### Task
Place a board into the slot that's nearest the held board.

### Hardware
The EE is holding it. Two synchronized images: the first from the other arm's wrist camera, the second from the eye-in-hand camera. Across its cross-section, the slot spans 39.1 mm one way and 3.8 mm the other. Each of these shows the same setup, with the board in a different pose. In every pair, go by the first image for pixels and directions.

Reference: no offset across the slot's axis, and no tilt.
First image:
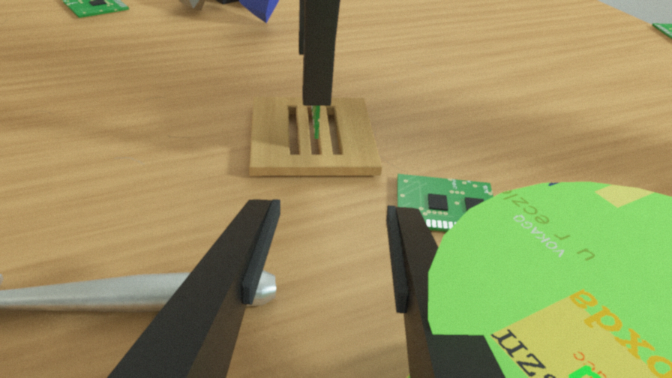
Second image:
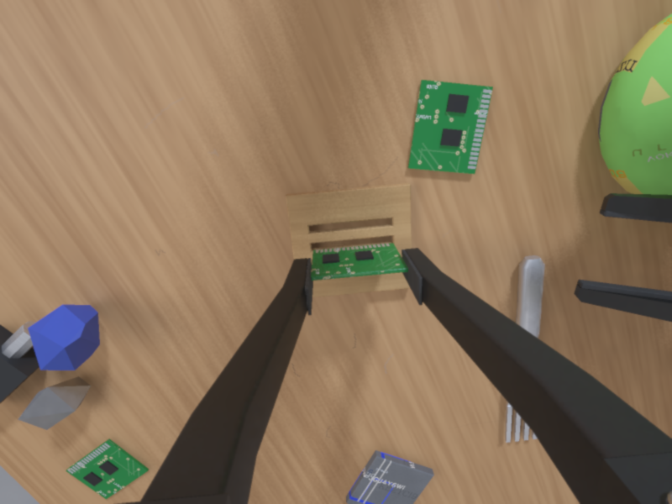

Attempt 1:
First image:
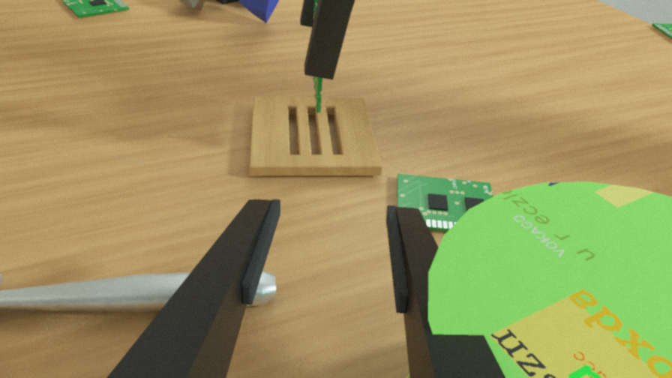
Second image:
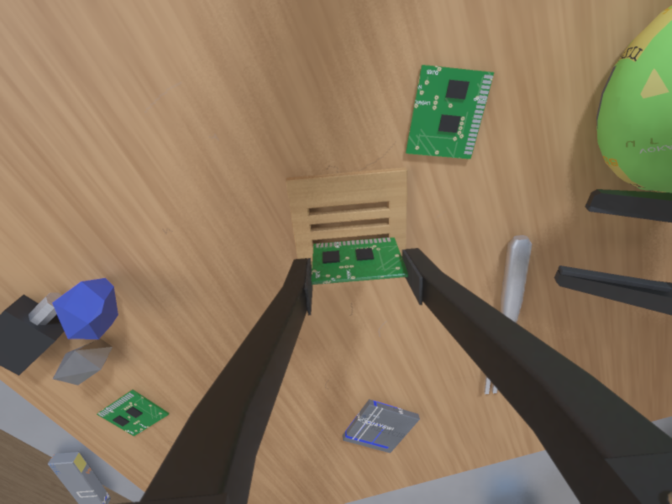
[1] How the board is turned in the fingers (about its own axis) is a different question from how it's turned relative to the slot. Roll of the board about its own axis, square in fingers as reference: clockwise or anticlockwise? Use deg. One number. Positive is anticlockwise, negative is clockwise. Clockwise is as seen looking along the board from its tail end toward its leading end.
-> 0
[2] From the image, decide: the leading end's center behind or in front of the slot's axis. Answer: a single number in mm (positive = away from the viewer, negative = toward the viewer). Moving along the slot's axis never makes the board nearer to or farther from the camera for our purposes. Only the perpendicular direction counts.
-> -0.7
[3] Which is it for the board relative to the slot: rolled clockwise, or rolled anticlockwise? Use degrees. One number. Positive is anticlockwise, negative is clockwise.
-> 0
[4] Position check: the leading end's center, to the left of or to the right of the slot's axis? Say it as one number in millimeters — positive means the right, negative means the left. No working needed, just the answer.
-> 0.2
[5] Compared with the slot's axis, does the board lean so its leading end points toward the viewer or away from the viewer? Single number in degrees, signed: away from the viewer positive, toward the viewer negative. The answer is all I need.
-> 0
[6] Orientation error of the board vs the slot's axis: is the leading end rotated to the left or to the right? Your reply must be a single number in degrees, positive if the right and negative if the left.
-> 0
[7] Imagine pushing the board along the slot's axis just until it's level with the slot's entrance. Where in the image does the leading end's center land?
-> (314, 129)
